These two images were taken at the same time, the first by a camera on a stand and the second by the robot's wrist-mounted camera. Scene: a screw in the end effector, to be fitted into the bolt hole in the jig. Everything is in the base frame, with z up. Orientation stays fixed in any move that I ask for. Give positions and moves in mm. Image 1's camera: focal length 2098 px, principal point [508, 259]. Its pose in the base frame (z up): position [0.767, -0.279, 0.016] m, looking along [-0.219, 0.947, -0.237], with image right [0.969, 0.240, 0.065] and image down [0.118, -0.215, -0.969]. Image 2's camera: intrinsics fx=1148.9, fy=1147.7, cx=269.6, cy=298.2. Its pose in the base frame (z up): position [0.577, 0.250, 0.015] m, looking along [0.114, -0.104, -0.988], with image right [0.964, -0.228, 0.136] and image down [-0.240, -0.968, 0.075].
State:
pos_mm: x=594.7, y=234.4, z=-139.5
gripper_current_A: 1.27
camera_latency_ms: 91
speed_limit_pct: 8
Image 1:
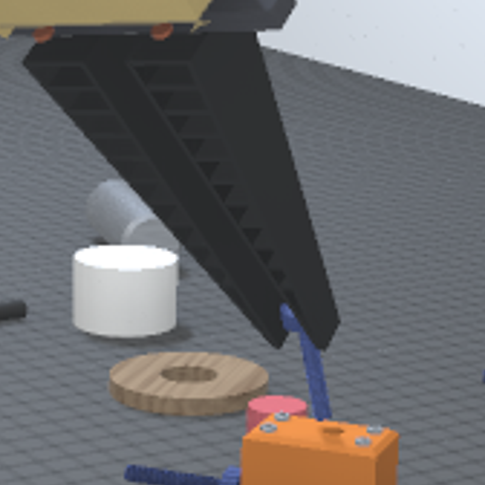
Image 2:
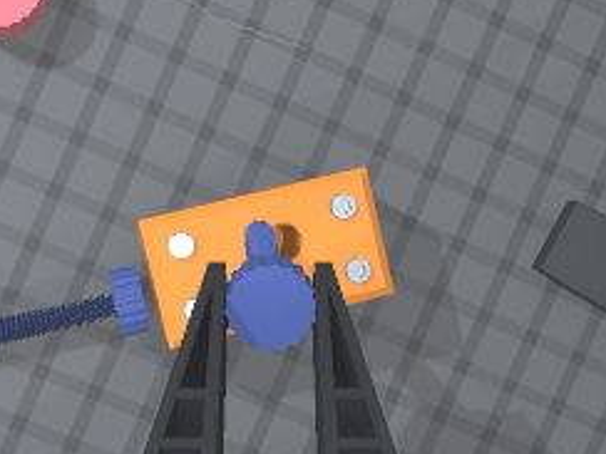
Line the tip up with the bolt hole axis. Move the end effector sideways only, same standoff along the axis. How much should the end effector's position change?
x=4.0, y=-2.3, z=0.0
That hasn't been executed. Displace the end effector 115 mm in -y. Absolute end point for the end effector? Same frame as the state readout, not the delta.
x=594.7, y=119.4, z=-139.5
